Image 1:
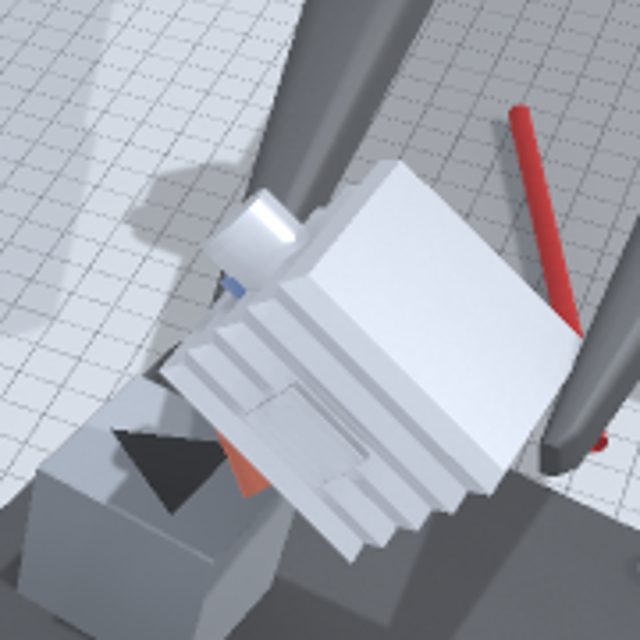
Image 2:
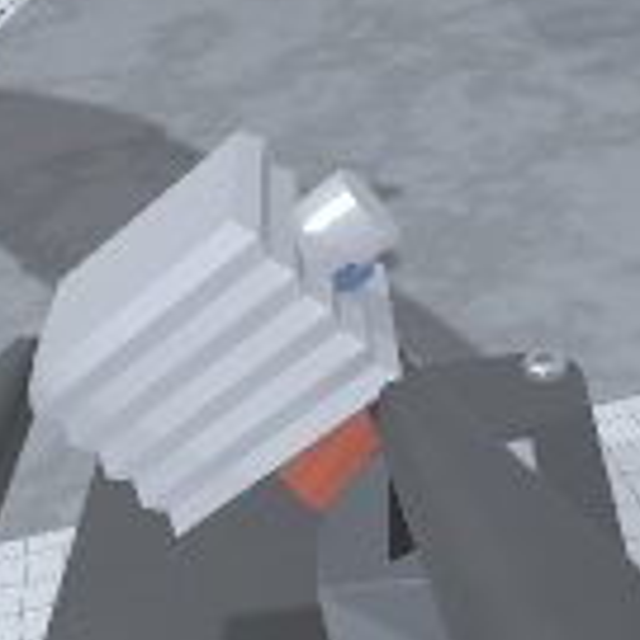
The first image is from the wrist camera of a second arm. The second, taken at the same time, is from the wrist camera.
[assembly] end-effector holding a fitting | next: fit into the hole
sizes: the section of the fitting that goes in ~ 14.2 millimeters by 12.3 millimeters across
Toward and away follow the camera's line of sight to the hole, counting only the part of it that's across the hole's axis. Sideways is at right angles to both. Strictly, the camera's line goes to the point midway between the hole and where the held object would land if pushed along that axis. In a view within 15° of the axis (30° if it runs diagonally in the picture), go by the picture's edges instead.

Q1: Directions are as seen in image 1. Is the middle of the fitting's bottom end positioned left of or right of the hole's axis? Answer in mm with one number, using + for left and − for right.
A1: -7

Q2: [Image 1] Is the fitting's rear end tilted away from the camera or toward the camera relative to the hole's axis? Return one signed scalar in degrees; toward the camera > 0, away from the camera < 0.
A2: +12

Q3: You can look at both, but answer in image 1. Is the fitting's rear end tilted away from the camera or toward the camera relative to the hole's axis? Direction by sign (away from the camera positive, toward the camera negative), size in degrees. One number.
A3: -12

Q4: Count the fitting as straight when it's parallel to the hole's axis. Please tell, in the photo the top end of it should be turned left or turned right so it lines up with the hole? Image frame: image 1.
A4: left

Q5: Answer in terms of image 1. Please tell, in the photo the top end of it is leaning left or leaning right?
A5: right

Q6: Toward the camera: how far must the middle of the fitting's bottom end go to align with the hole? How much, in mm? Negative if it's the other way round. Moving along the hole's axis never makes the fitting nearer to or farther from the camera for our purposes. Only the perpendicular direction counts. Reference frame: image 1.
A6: -3

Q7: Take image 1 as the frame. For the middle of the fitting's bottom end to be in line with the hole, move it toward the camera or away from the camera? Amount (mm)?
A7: 3 mm away

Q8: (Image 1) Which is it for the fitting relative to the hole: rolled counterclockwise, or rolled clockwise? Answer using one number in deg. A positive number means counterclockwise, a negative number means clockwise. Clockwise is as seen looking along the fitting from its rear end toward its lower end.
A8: +5

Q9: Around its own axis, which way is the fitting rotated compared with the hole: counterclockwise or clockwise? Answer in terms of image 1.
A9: counterclockwise
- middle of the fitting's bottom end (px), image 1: (246, 438)
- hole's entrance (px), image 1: (173, 462)
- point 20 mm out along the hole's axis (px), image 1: (203, 340)
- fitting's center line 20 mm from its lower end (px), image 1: (363, 366)
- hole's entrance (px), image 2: (429, 509)
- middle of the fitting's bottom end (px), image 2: (344, 453)
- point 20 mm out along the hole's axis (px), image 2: (404, 366)
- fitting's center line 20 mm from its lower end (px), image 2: (222, 337)
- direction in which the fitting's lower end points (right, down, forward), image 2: [0.68, 0.65, 0.33]
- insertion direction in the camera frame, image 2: [0.22, 0.84, 0.50]
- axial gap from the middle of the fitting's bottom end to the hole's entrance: 9 mm
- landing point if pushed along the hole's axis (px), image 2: (358, 515)
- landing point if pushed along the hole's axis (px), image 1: (231, 493)

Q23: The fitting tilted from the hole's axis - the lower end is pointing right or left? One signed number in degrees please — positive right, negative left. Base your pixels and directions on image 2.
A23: +30

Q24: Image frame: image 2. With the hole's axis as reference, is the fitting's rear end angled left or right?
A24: left
